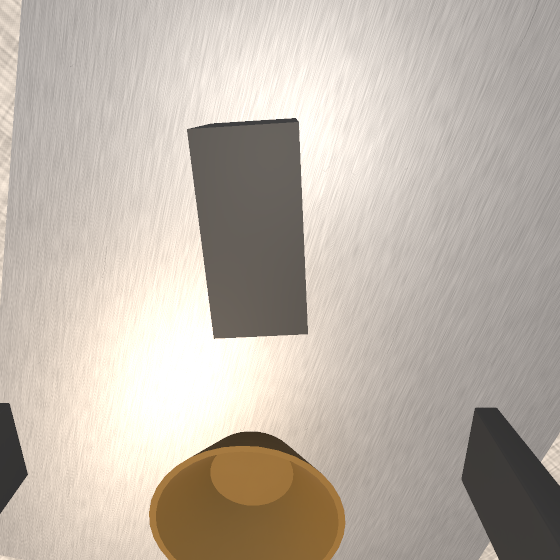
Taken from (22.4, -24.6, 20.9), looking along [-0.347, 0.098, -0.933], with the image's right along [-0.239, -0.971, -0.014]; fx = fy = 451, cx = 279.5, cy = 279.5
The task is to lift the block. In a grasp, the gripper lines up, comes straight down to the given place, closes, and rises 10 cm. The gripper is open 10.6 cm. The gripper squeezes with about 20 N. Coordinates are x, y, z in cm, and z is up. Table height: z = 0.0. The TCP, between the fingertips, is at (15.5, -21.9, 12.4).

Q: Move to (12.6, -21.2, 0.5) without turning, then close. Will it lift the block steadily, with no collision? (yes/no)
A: no
